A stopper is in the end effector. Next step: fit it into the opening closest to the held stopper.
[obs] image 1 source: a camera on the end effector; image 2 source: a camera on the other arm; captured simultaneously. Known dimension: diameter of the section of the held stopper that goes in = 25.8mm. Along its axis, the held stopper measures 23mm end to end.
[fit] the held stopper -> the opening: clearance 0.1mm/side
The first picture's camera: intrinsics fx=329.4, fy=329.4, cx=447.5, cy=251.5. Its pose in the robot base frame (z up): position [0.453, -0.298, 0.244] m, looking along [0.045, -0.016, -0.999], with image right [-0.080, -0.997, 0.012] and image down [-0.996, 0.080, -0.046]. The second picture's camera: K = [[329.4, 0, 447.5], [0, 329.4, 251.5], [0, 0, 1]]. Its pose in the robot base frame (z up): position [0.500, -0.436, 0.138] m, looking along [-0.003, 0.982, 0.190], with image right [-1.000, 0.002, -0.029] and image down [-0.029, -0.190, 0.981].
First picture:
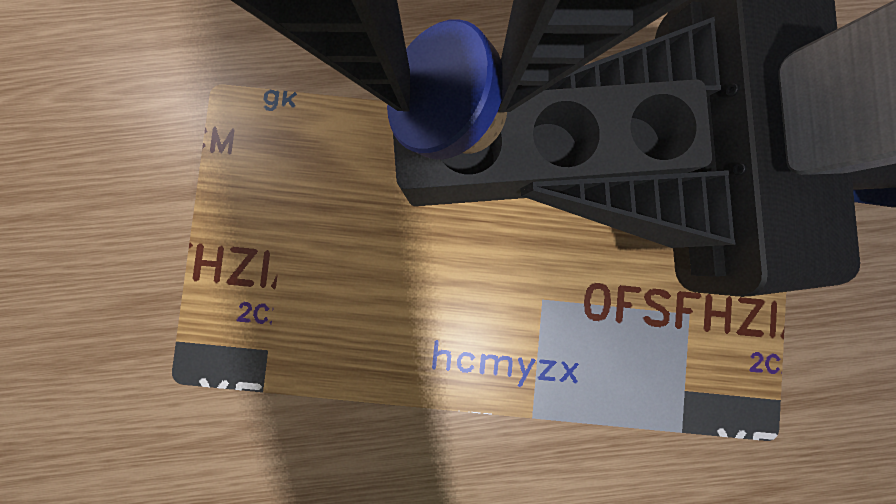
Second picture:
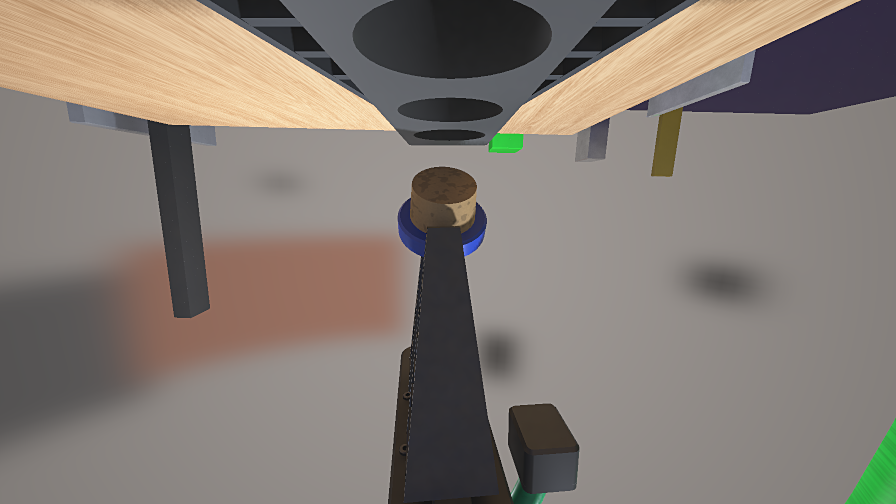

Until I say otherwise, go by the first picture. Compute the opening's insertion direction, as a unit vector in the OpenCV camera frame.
[-0.01, 0.02, 1.00]
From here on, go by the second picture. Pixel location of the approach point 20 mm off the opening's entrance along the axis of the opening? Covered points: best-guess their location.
(449, 191)
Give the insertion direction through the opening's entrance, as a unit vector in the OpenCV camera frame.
[0.00, -0.98, -0.19]
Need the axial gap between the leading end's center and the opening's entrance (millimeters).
17.2 mm
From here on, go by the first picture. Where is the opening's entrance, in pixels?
(468, 141)
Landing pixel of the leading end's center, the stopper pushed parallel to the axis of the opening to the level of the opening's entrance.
(469, 136)
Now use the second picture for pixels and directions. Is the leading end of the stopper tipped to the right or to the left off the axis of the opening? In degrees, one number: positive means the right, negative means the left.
3
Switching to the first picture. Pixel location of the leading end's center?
(473, 117)
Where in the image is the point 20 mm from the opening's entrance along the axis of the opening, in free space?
(473, 119)
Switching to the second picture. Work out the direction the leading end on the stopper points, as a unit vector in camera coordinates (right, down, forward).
[0.06, -0.70, -0.71]
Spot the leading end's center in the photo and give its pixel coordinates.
(444, 184)
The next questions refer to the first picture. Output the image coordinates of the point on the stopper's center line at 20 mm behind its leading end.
(438, 91)
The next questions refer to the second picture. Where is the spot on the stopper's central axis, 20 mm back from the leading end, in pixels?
(442, 224)
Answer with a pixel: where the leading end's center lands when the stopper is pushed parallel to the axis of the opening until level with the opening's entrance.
(444, 135)
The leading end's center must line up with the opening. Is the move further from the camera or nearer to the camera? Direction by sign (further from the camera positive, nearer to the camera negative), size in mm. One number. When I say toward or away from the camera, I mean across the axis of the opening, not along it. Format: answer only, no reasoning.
0.6
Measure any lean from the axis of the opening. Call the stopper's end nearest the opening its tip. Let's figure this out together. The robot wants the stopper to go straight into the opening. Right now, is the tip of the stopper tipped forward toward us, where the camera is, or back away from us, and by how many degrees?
Forward toward us, 35 degrees.
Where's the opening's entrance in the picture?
(449, 135)
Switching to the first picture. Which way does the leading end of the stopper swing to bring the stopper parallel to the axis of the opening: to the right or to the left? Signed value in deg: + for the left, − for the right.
34
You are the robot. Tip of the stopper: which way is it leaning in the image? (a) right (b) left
a
